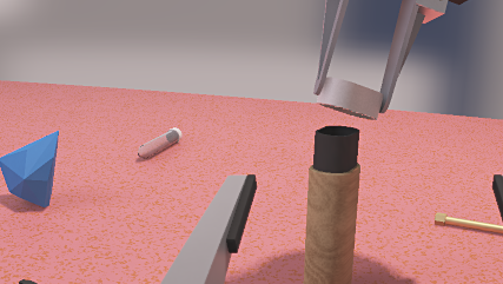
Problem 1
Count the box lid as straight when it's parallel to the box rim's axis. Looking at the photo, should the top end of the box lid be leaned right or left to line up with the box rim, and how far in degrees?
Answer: Left, 11°

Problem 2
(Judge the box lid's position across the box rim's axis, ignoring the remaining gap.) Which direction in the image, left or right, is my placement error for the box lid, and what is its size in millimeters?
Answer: Right, 4 mm

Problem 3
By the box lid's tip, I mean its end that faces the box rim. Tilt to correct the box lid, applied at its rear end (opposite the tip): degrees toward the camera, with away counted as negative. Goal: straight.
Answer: 14°
